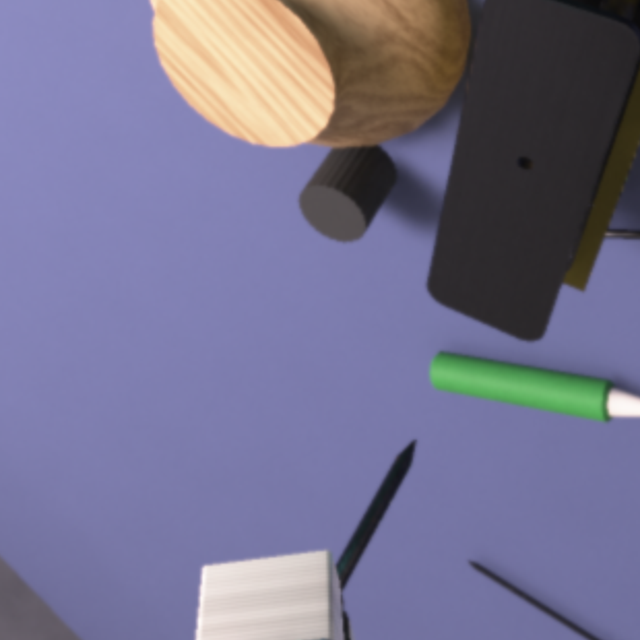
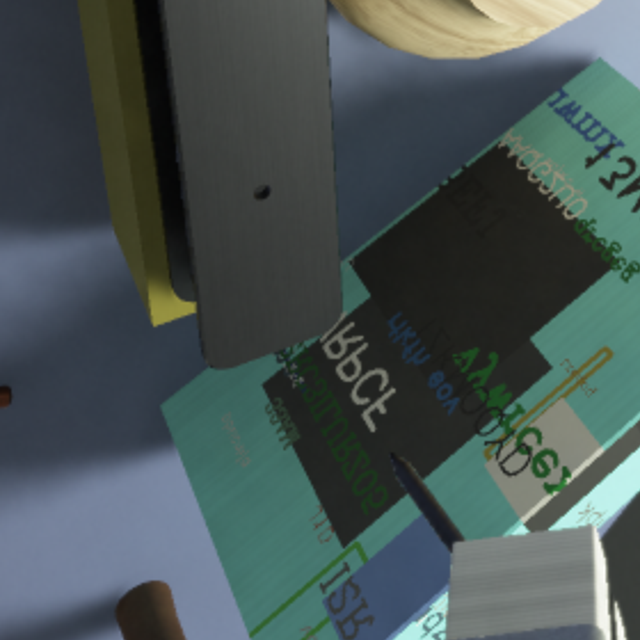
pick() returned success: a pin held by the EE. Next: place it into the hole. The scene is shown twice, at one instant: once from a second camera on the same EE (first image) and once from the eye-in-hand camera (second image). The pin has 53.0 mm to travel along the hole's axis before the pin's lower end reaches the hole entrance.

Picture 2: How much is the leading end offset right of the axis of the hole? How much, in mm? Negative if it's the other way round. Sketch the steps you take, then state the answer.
Leading end at (390,452), hole at (262,192)
Gap along the axis ≈ 53.0 mm
Pushed straight in, it lands at (243,201)
Its miss has a component of 20.4 px left
Scale that way ≈ 7.04 px/mm
Offset = 20.4 / 7.04 = 2.9 mm
Final answer: -2.9
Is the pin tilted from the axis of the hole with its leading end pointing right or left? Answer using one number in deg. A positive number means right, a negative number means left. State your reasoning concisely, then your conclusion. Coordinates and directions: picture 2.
Leading end at (390,452)
10 mm back along its center line: (434,513)
If it were straight, that would be at (428,518)
The difference has a component of 7.3 px right
At about 9.86 px/mm, that's 7.3 / 9.86 = 0.7 mm
Its rear end leans asin(0.7 / 10) = 4° that way, so its leading end points left
Final answer: -4
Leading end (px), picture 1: (415,440)
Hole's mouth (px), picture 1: (525,163)
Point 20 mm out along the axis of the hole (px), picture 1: (482,249)
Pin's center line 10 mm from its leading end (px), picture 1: (377,508)
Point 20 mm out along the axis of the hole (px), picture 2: (310,270)
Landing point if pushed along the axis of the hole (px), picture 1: (543,167)
